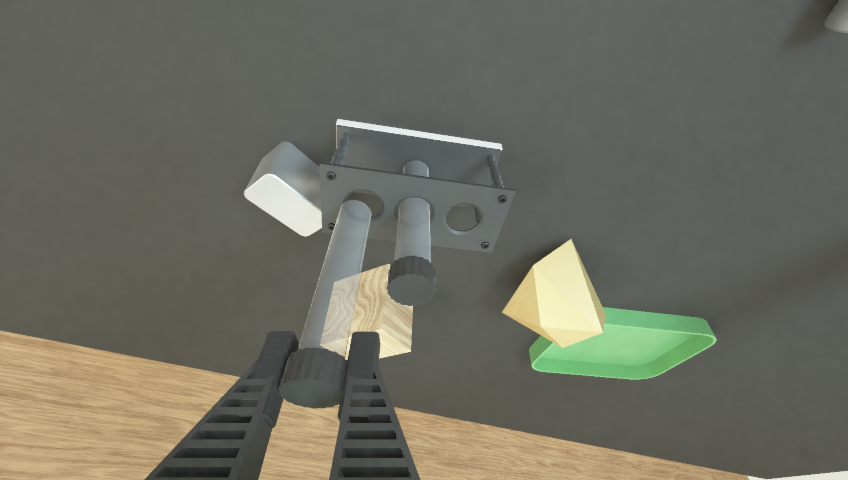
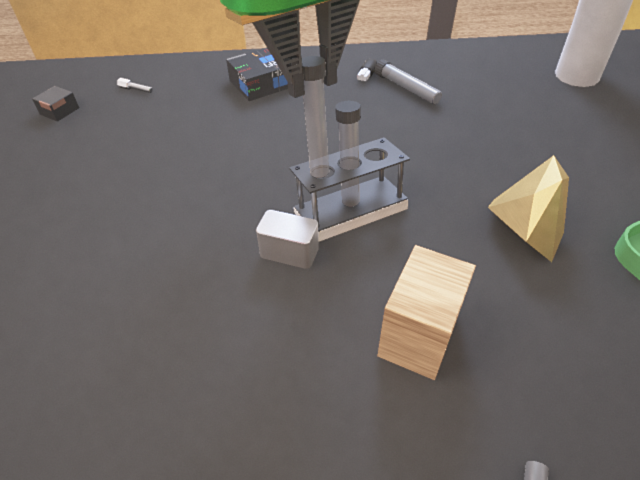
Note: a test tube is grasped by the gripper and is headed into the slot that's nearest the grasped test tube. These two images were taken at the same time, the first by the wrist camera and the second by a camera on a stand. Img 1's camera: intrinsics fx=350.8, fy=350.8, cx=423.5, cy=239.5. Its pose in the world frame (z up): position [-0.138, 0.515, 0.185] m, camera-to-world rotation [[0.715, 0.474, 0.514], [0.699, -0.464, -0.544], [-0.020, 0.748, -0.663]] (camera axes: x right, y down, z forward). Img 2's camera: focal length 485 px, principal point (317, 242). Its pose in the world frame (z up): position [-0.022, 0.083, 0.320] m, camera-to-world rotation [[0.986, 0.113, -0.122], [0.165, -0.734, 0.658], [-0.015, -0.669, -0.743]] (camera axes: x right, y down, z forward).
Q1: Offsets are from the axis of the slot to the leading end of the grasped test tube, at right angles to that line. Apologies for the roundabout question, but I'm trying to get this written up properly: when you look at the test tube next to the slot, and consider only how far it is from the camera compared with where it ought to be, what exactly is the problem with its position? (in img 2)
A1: It's too close to the camera

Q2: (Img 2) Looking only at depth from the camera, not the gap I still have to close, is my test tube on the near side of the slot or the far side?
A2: It's on the near side.

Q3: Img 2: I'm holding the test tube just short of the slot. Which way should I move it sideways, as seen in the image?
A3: Right.

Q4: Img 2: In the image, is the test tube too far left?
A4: Yes

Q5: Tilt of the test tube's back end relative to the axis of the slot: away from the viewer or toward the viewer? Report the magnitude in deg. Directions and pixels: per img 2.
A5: 0 degrees
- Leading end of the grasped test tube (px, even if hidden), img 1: (355, 211)
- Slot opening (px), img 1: (363, 206)
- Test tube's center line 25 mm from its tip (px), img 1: (348, 244)
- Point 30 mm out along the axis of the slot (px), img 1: (355, 245)
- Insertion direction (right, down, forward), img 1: [0.00, -0.66, 0.75]
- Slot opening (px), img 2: (322, 171)
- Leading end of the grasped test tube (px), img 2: (319, 173)
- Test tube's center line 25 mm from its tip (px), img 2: (317, 147)
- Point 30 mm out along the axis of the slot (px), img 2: (320, 140)
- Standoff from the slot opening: 2 mm
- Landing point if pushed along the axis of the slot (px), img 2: (319, 174)
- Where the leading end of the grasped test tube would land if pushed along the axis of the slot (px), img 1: (356, 210)

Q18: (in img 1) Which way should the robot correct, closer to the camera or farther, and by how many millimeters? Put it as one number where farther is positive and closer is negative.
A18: -3 mm

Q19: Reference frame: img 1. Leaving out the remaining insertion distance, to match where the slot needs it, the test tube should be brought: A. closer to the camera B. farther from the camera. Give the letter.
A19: A
